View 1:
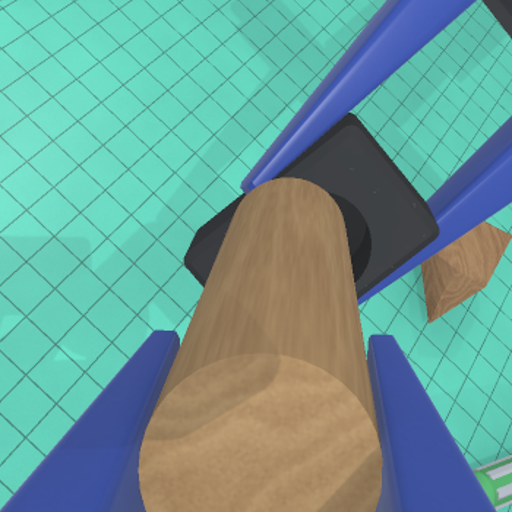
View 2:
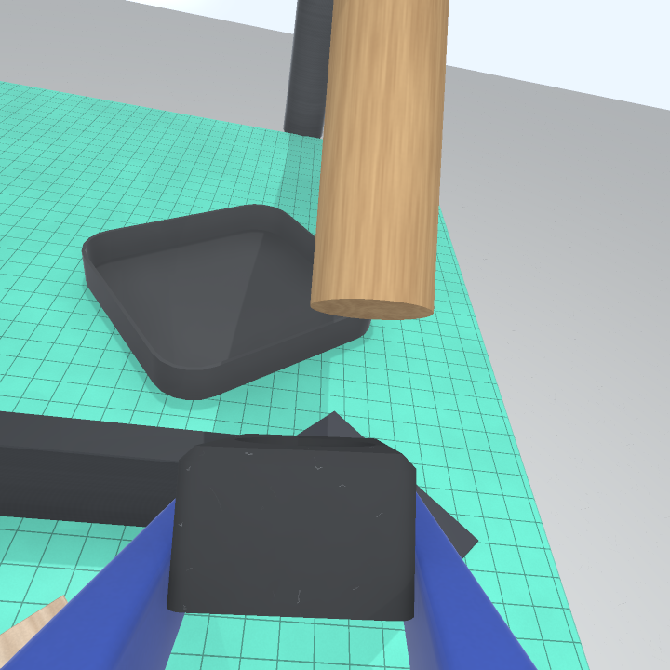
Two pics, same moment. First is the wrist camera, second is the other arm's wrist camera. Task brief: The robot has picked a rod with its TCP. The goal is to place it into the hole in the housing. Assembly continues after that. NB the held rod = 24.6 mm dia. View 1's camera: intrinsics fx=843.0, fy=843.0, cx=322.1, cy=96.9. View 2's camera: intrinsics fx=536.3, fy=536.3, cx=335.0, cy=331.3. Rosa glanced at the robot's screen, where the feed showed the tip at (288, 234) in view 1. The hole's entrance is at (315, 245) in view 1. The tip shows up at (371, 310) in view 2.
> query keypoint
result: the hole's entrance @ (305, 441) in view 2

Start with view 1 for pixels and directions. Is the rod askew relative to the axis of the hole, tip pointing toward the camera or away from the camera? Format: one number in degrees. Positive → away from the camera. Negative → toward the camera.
3
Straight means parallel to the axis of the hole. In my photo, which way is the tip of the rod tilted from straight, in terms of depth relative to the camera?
Away from the camera
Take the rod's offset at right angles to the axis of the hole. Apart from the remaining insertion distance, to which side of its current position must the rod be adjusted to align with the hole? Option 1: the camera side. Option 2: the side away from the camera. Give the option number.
2
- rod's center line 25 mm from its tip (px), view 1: (284, 268)
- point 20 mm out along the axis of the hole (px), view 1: (315, 272)
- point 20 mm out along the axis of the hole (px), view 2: (310, 341)
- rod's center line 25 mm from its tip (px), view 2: (378, 190)
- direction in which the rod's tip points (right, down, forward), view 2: [-0.07, 0.99, -0.12]
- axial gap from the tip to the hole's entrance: 26.4 mm
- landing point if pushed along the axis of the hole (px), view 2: (367, 444)
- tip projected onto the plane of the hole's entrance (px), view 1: (292, 202)
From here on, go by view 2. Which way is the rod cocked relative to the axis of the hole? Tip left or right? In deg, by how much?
2° left
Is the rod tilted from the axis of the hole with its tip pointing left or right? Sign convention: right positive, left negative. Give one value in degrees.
-2
